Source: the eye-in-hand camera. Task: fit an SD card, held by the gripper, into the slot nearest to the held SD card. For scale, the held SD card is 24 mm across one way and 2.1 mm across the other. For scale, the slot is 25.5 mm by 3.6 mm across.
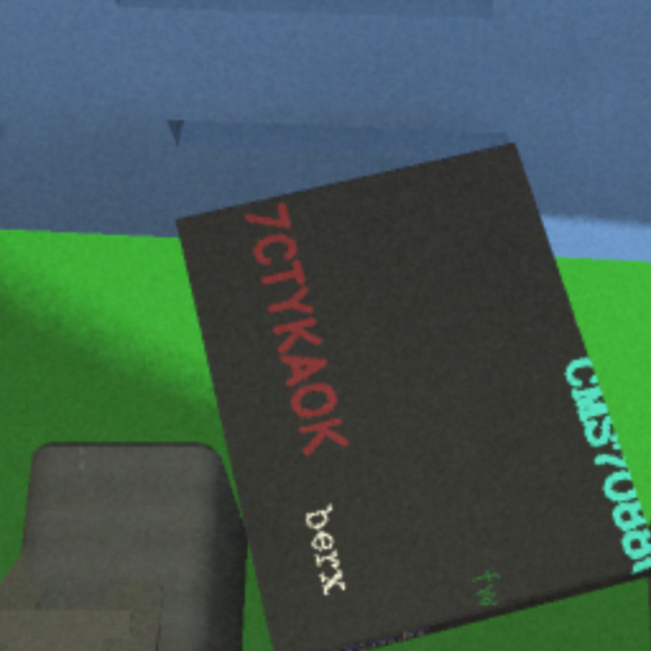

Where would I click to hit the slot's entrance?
[338, 140]

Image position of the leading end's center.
[347, 186]

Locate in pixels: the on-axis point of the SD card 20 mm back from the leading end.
[420, 443]

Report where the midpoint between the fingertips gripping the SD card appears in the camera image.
[446, 492]

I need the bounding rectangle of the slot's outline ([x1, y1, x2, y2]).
[166, 119, 511, 160]

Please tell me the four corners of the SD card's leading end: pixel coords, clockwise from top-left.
[174, 217], [514, 140], [513, 157], [179, 233]

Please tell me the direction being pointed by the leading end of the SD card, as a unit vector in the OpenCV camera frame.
[-0.26, -0.85, 0.45]

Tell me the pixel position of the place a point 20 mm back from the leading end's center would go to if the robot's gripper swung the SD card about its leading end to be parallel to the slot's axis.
[304, 452]

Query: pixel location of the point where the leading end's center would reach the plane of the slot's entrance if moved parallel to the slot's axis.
[361, 101]

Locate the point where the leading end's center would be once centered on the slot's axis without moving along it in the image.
[324, 223]

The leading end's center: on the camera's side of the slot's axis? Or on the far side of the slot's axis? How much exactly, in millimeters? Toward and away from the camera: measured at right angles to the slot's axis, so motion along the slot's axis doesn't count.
6 mm to the camera's side

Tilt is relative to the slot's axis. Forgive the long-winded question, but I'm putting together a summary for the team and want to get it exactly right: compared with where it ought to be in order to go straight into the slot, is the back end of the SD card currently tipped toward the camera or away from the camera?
Toward

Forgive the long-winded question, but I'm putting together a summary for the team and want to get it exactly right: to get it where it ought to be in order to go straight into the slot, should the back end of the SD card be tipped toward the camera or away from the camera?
Away

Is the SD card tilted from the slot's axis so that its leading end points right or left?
Left

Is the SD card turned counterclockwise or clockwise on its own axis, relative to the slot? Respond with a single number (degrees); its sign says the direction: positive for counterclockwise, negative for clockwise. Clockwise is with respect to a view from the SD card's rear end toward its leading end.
-5.7

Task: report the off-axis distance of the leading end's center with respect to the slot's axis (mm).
6

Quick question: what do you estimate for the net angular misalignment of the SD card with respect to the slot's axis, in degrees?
21.5
